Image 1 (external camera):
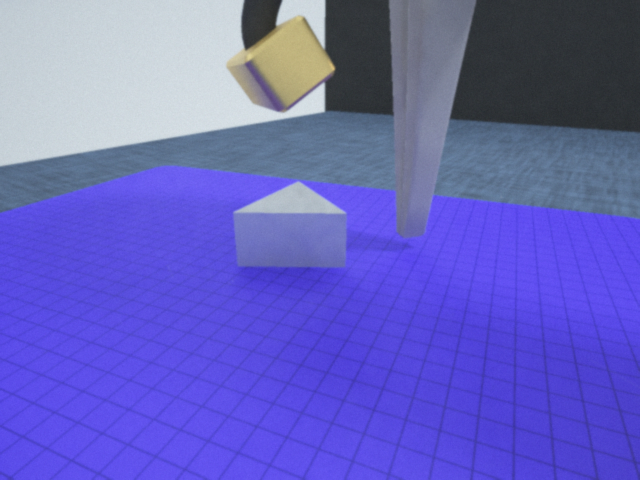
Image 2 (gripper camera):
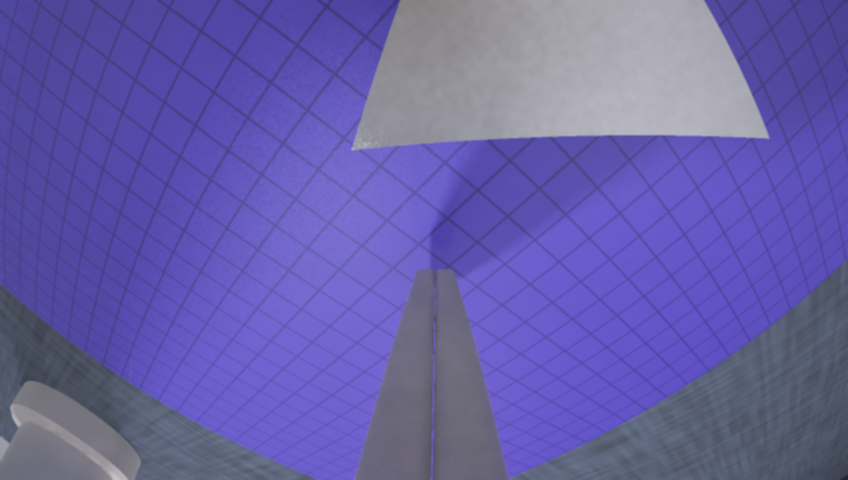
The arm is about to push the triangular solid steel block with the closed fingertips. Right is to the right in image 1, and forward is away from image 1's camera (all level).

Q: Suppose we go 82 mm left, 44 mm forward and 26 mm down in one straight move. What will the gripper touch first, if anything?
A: The table
